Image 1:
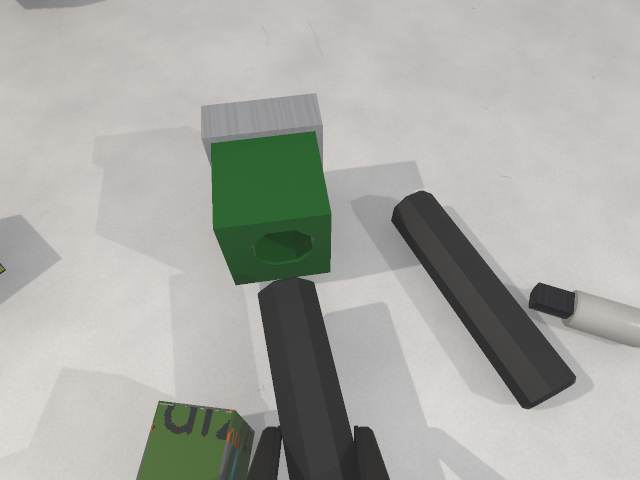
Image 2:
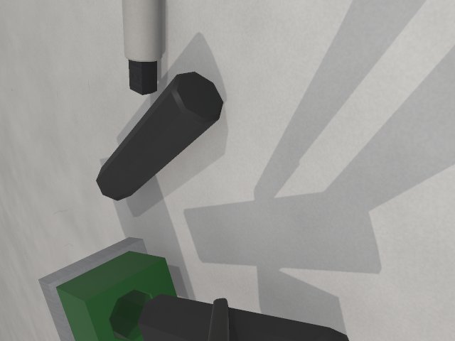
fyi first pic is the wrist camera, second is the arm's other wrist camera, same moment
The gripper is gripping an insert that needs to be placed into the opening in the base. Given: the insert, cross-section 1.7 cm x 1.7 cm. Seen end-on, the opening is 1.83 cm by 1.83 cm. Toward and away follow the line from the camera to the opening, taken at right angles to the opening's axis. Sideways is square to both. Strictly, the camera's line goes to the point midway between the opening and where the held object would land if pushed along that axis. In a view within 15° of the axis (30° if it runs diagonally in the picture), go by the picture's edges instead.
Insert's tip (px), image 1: (286, 289)
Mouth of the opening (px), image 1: (283, 248)
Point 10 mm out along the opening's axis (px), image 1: (286, 277)
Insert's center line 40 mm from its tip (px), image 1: (315, 427)
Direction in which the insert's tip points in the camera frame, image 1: [-0.22, -0.83, 0.51]
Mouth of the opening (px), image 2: (133, 315)
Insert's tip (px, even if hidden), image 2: (158, 318)
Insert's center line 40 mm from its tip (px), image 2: (225, 338)
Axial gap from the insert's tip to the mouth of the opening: 12.1 mm
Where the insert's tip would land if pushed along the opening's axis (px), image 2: (142, 311)
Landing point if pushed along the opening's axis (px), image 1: (281, 255)
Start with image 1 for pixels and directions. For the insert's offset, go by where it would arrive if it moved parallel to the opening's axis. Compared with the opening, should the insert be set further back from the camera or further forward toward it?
Further forward
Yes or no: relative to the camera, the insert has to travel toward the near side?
Yes
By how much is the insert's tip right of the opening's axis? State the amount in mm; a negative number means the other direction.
-0.7
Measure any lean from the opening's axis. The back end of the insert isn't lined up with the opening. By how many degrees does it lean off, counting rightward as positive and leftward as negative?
+4.7°
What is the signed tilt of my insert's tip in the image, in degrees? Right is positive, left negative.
-4.7°
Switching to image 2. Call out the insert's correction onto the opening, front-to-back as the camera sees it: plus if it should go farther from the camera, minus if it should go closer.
-3.1 mm
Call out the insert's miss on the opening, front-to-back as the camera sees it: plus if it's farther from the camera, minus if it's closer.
+3.1 mm
